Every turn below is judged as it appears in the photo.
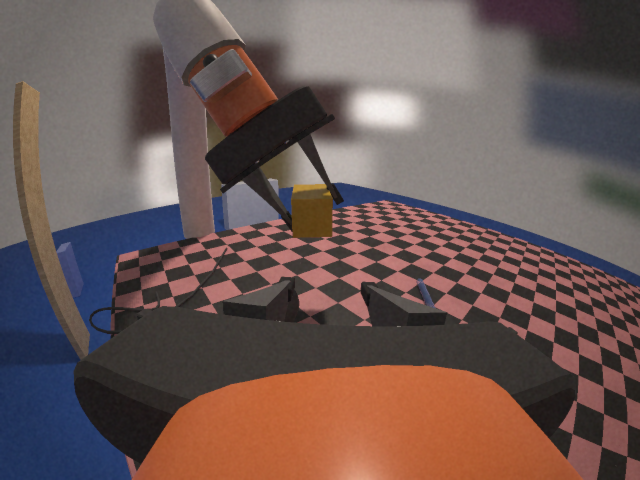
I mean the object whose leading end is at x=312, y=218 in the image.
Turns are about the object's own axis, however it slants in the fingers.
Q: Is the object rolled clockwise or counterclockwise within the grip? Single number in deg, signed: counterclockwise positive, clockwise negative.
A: -31.8
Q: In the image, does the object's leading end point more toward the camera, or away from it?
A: toward
